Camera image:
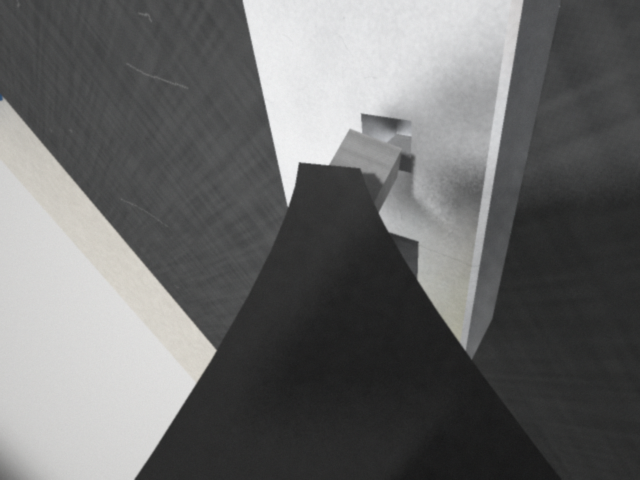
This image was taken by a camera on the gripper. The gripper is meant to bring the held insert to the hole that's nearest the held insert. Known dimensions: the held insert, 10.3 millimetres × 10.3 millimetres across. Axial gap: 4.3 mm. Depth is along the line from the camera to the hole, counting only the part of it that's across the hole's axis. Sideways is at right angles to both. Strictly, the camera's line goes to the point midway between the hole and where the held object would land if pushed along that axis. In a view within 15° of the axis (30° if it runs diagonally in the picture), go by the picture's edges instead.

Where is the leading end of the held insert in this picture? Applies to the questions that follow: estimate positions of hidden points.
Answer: (374, 153)
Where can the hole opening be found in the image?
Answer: (385, 143)
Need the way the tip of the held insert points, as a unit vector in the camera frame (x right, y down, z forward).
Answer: [0.47, -0.85, 0.25]
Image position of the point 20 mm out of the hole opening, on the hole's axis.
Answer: (327, 194)
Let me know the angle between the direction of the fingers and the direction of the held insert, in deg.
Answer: 36 degrees
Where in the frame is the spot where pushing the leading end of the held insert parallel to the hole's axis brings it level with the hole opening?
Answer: (385, 143)
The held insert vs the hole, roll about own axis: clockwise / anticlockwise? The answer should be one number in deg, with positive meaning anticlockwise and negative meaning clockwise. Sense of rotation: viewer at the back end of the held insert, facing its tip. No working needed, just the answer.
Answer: -18
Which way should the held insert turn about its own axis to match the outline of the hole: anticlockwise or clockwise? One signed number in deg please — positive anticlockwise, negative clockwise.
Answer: 18
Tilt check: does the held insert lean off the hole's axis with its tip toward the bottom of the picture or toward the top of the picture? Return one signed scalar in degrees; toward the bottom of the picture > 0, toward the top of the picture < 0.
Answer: -18
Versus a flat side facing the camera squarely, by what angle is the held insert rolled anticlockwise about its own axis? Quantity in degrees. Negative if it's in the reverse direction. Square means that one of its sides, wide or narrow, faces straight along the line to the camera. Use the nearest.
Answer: 13
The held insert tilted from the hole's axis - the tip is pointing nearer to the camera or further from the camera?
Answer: nearer
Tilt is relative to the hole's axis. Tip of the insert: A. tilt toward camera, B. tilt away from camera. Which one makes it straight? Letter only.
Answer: B
